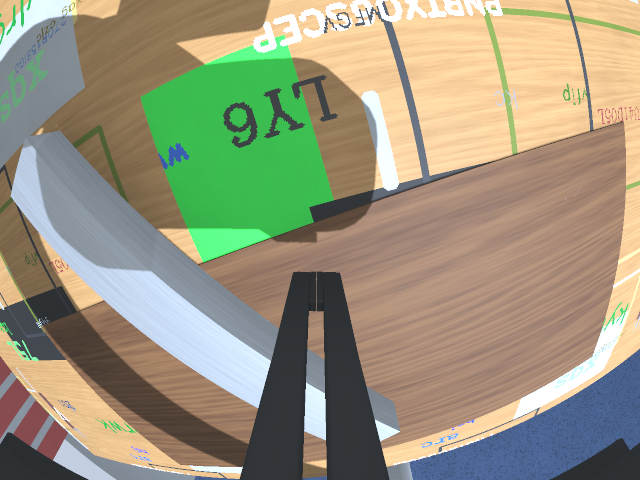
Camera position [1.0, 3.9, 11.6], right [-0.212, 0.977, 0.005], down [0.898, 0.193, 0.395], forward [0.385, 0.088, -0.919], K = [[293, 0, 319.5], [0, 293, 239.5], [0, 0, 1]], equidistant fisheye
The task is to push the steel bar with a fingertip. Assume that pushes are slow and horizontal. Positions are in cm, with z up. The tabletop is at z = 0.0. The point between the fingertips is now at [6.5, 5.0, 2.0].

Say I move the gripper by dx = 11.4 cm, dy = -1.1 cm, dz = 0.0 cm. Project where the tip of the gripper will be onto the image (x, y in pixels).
[261, 425]

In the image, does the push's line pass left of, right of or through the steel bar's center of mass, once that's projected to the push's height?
Right of it

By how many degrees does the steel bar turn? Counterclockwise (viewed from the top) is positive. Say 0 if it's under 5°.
-25
